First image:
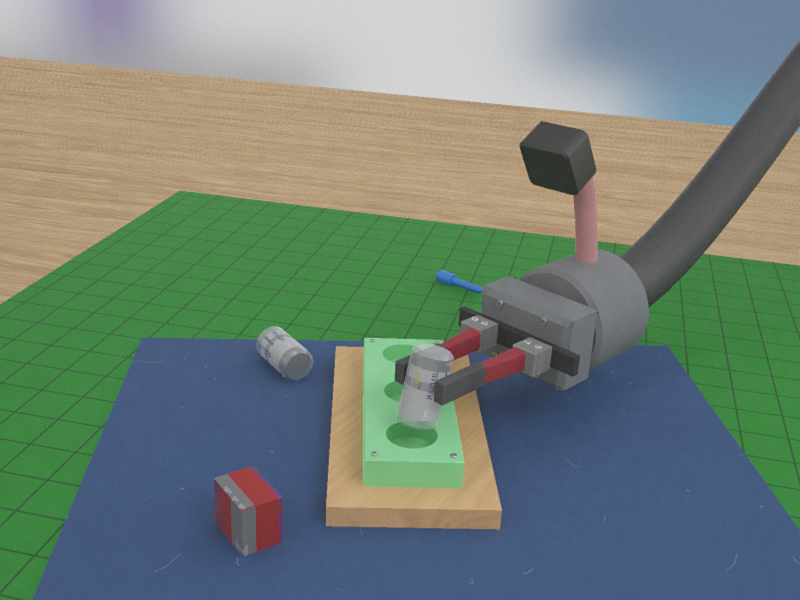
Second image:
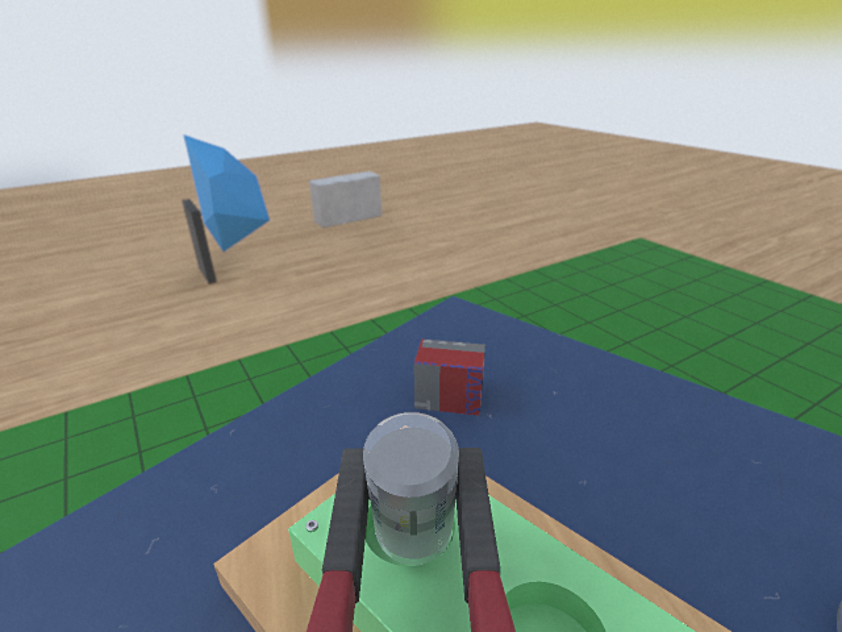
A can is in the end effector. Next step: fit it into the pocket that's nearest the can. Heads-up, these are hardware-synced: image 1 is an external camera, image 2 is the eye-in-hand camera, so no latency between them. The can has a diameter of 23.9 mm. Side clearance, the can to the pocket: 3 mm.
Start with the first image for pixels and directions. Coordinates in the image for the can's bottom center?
[416, 423]
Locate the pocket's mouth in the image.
[411, 434]
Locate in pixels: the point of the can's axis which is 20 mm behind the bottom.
[423, 391]
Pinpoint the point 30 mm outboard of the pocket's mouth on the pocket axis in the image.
[414, 388]
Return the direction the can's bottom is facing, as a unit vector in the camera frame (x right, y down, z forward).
[-0.22, 0.95, 0.23]
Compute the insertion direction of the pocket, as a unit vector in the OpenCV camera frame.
[-0.05, 0.92, 0.40]
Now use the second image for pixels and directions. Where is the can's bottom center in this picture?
[414, 527]
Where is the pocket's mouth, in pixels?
[408, 523]
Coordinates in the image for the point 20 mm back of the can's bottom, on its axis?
[412, 496]
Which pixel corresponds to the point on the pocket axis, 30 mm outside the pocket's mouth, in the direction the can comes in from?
[406, 455]
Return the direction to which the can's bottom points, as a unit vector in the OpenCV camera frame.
[0.03, 0.72, 0.69]
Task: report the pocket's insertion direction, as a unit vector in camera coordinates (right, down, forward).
[0.02, 0.87, 0.50]
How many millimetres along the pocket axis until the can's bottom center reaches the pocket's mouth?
5 mm
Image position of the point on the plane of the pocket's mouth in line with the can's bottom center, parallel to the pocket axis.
[414, 536]
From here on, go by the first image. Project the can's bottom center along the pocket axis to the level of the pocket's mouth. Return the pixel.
[415, 430]
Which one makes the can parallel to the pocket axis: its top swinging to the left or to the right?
Left
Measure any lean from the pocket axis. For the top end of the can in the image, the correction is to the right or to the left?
left
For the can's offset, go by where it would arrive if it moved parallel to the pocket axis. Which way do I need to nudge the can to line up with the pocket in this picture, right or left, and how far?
Left, 2 mm
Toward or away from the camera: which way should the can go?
Toward the camera
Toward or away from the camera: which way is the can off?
Away from the camera
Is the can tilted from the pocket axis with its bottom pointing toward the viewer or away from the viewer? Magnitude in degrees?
Toward, 10 degrees
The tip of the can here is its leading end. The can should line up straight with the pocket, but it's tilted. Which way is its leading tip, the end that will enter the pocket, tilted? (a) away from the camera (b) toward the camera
b
